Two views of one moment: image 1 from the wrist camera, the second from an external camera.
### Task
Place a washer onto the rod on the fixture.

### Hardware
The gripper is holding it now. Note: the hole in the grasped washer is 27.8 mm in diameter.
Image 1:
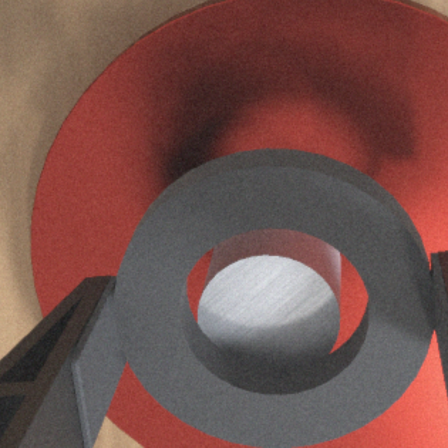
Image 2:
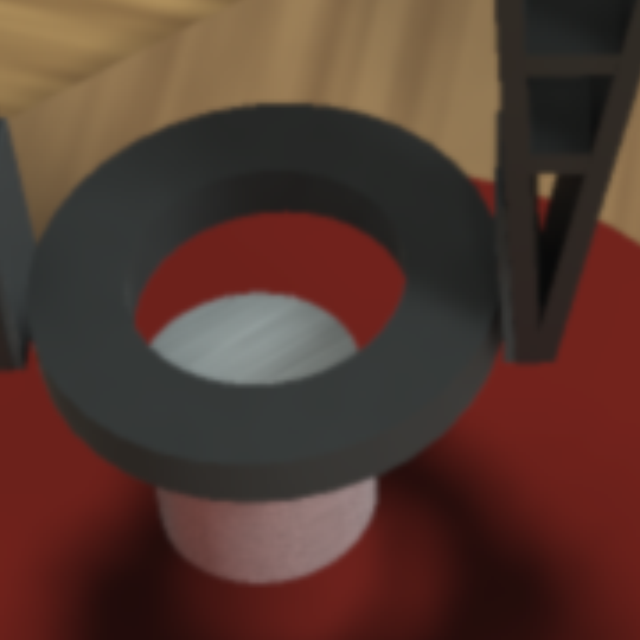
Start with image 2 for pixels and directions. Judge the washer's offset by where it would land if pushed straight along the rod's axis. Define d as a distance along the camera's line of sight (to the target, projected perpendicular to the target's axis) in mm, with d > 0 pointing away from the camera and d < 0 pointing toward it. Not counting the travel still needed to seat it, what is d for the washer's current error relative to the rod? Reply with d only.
5.9
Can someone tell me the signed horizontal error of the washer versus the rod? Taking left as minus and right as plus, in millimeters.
+3.4 mm
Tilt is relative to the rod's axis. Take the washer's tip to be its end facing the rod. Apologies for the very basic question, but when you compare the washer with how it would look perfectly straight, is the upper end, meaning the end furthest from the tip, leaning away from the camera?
No
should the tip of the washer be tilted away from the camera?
no
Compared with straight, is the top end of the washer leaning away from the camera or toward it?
Toward
